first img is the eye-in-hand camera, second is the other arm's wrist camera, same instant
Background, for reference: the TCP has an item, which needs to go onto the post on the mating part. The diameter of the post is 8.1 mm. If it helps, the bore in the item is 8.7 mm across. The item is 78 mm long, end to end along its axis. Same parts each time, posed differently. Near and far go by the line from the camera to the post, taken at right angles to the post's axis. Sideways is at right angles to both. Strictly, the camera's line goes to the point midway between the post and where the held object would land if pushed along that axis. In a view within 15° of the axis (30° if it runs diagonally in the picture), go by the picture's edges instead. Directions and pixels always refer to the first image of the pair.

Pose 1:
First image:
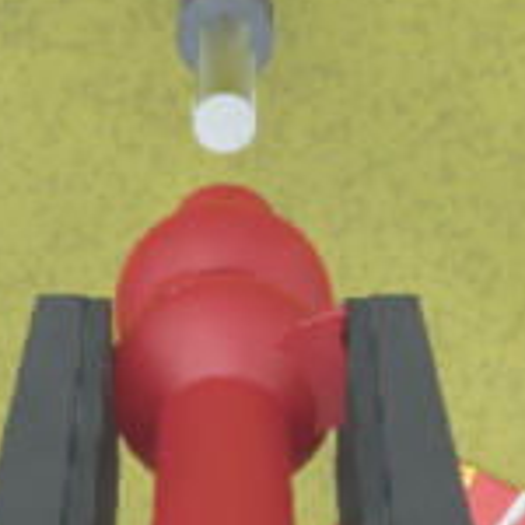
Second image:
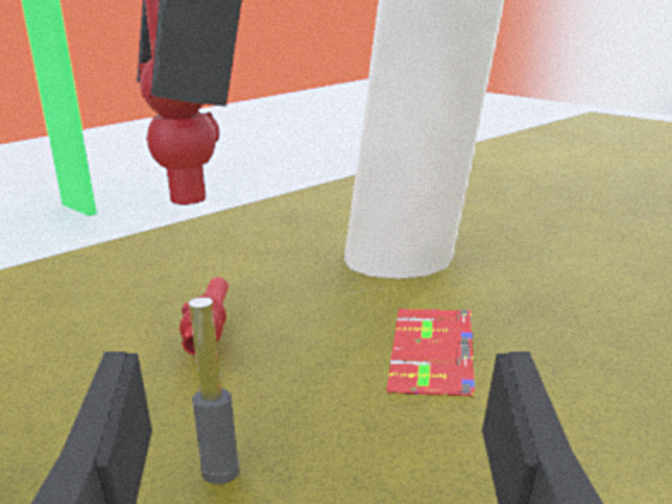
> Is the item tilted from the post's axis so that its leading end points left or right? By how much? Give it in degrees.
0.0°

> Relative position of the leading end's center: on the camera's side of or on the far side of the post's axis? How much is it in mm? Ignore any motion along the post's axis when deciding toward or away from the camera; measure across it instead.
0.0 mm

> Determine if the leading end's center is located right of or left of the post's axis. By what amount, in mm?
0.0 mm
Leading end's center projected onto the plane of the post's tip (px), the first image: [224, 123]
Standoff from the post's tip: 36.7 mm

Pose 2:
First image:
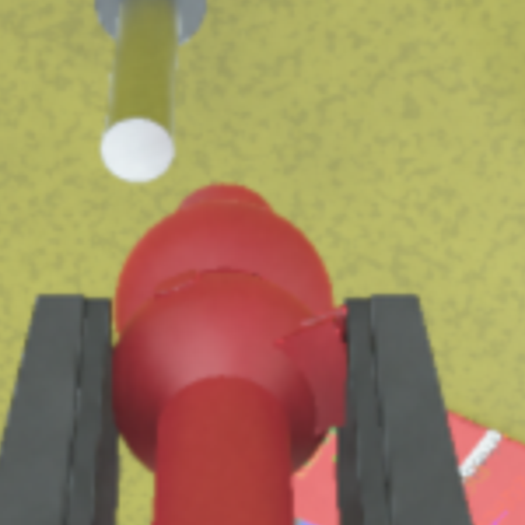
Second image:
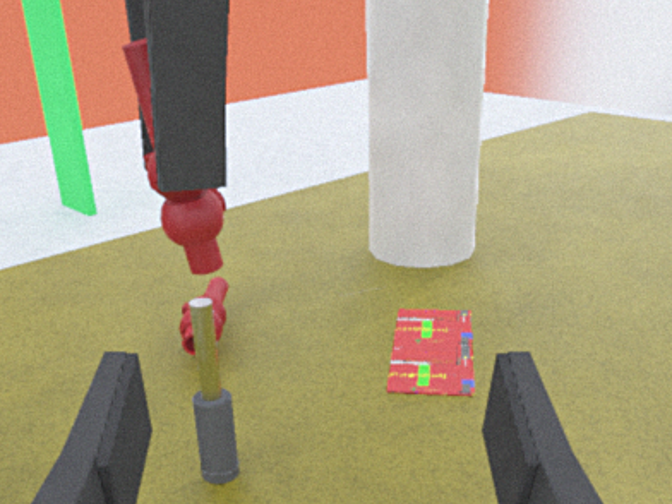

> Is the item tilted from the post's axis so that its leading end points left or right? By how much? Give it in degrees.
Right, 0.5°

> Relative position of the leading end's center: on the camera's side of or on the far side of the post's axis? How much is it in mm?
Far side, 5.2 mm

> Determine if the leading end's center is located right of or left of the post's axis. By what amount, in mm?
Right, 10.1 mm
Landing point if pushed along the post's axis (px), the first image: [224, 192]
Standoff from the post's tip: 8.6 mm

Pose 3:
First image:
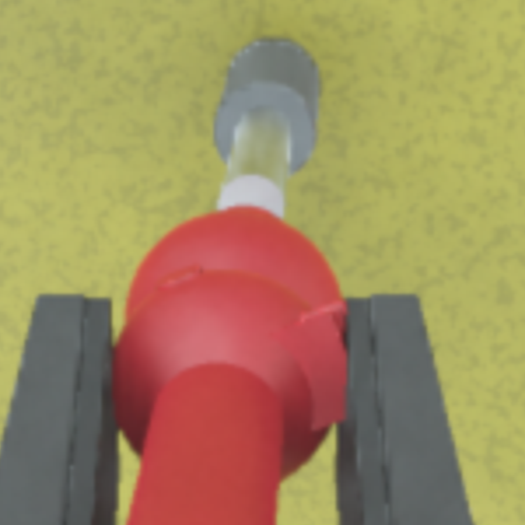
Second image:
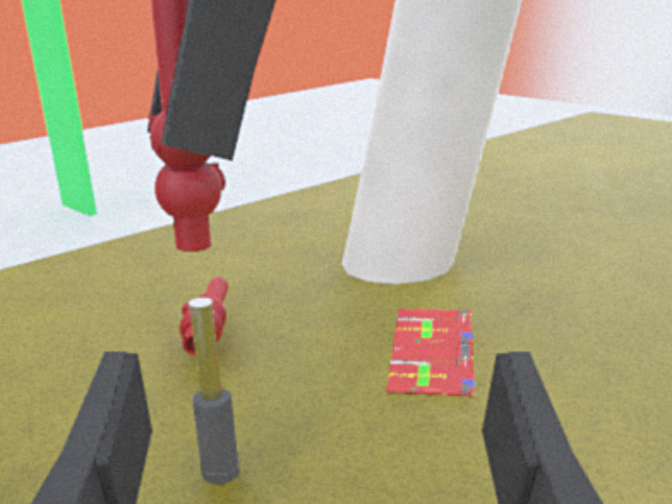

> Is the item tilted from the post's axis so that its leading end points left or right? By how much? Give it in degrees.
Left, 0.3°

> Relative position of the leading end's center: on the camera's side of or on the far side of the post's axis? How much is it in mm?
Camera's side, 0.1 mm

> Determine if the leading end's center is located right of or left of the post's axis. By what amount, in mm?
Right, 0.2 mm
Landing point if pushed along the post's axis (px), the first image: [253, 205]
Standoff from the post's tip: 20.6 mm

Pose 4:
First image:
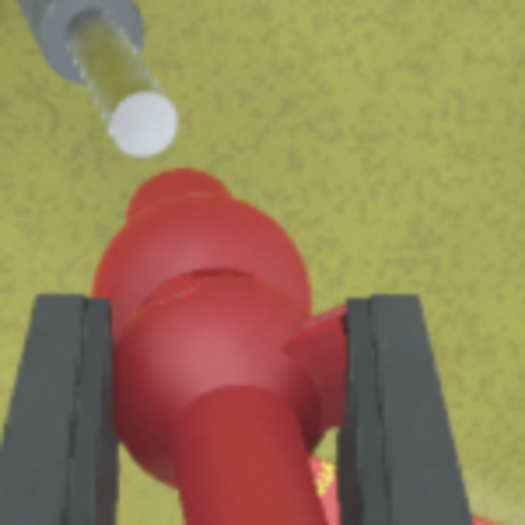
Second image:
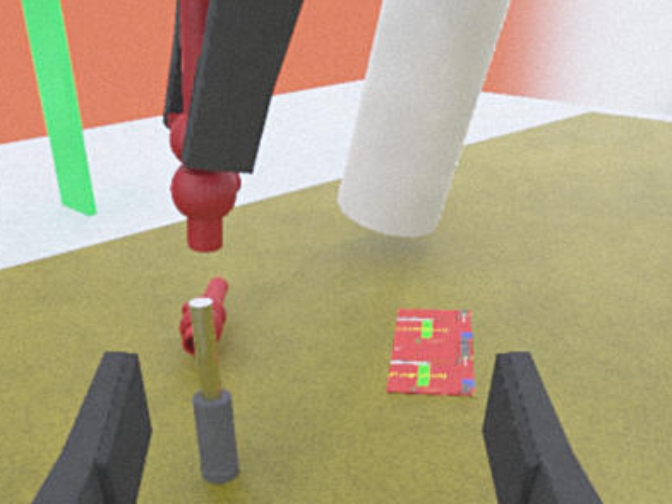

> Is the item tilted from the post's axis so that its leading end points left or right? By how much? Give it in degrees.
Right, 6.8°

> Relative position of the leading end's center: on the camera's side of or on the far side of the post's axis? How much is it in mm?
Far side, 3.7 mm
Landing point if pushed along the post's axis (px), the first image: [146, 155]
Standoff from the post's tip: 20.3 mm

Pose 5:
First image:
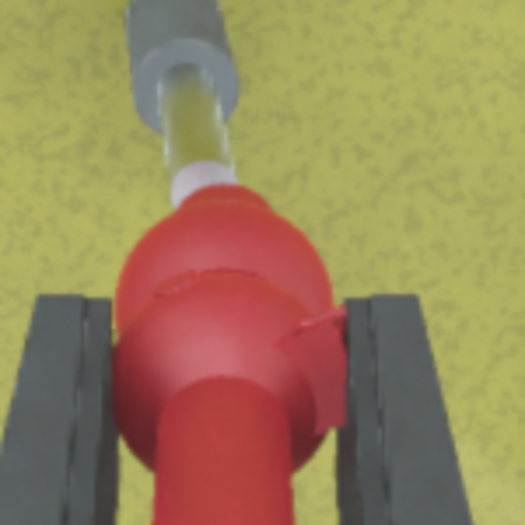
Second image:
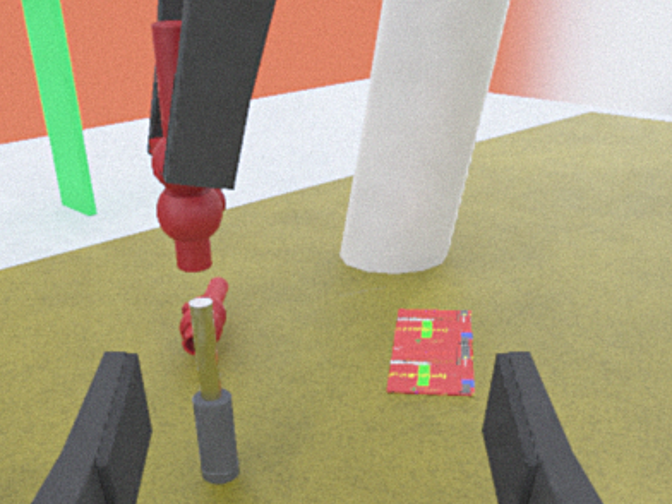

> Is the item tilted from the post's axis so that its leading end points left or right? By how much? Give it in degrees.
Right, 4.5°

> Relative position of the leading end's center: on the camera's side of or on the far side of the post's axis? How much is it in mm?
Camera's side, 0.1 mm

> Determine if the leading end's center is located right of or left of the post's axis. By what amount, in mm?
Right, 1.3 mm
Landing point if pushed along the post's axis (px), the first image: [215, 189]
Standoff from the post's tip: 13.3 mm

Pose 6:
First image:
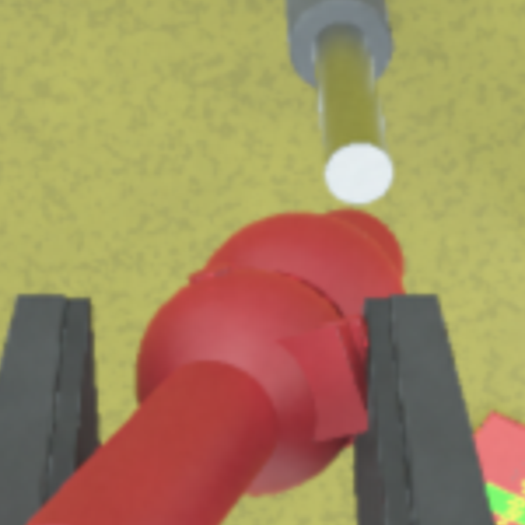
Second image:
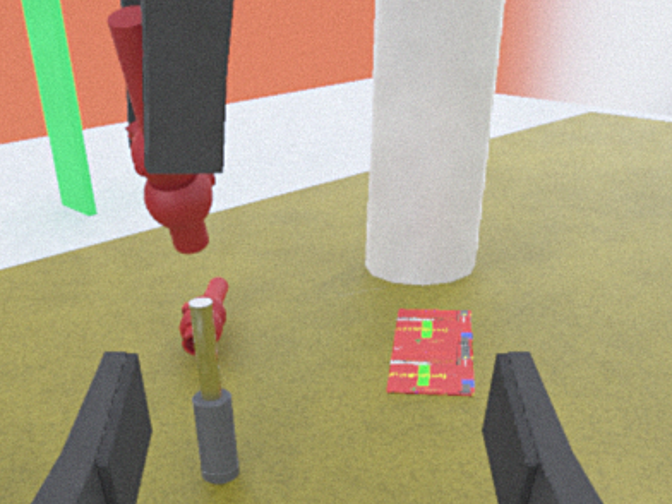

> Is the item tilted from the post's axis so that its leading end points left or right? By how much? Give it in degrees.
Right, 17.2°

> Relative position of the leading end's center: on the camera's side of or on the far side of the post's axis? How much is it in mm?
Camera's side, 1.4 mm

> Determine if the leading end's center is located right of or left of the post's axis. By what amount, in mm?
Left, 2.2 mm
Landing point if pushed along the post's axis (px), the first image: [339, 166]
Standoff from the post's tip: 22.8 mm
